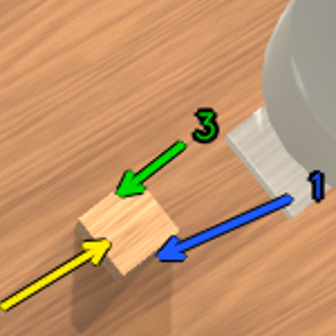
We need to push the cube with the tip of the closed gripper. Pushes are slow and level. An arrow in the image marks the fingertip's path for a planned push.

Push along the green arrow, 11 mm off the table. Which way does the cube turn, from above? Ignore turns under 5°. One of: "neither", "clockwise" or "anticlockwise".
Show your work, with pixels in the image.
The push goes from [181, 145] to [121, 192].
In the image, it goes mostly left.
The center of mass is at [126, 229].
The push's line passes above the center of mass.
Pushing left, above the center of mass, turns it counterclockwise.
Answer: anticlockwise
